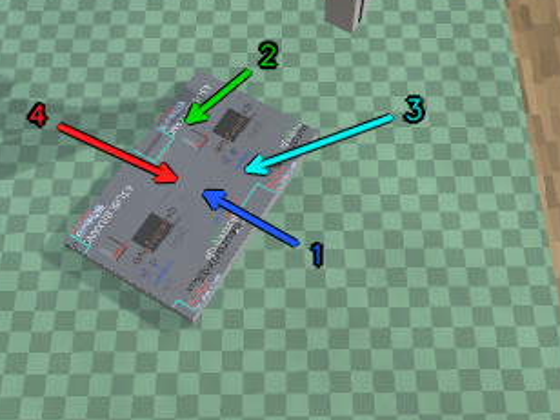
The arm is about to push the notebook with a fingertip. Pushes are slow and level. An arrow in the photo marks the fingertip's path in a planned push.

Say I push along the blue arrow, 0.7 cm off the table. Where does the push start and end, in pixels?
From [295, 243] to [206, 193]

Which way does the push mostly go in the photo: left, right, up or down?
left

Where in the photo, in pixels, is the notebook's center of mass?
[196, 187]

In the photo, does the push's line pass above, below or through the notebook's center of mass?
Through it

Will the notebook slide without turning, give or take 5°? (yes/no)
yes
